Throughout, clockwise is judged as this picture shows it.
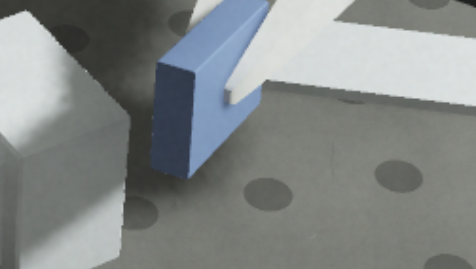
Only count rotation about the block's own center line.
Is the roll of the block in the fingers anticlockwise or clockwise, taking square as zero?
anticlockwise
